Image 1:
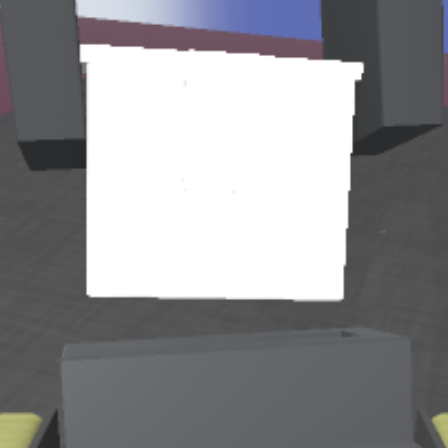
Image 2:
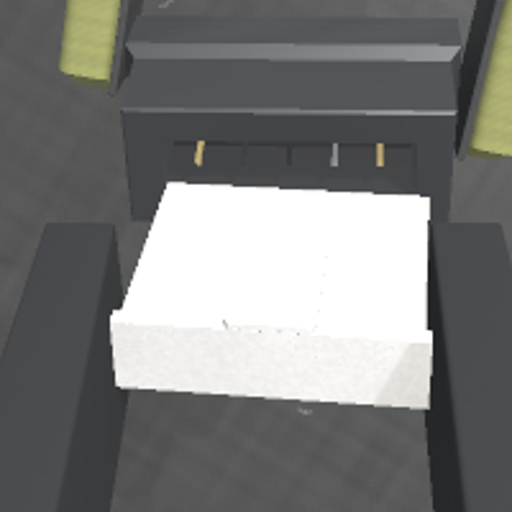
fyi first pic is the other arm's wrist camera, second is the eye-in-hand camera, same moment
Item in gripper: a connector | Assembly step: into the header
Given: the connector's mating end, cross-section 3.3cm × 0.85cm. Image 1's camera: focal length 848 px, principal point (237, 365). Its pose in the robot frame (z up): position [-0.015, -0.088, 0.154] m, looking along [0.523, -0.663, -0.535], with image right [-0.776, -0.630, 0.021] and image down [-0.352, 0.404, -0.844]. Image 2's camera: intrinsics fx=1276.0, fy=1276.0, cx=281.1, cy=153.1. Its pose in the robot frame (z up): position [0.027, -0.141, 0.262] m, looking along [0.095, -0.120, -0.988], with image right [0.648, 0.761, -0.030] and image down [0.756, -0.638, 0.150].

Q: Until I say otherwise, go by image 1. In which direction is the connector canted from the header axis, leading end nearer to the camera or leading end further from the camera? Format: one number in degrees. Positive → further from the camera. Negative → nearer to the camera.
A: +4
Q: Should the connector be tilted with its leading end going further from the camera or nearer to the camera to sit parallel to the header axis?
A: Nearer
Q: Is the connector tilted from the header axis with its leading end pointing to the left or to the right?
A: Left
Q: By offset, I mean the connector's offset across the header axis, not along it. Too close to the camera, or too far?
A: Too far.
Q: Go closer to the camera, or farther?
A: Closer.
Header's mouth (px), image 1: (228, 340)
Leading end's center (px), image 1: (213, 295)
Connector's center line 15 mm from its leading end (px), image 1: (216, 179)
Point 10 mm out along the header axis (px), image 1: (225, 263)
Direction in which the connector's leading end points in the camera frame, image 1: [-0.04, 0.98, 0.19]
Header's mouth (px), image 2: (288, 170)
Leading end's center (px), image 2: (297, 216)
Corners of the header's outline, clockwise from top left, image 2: (159, 140), (417, 143), (414, 198), (163, 195)
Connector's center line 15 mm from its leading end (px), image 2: (284, 285)
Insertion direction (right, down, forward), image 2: [0.04, -0.56, 0.83]
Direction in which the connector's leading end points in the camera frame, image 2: [0.11, -0.49, 0.86]
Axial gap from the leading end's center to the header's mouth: 6 mm
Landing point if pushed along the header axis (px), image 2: (298, 190)
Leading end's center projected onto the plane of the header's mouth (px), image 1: (215, 338)
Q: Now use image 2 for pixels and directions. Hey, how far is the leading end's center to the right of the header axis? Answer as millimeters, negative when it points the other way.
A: +2
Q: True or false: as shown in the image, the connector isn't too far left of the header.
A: True
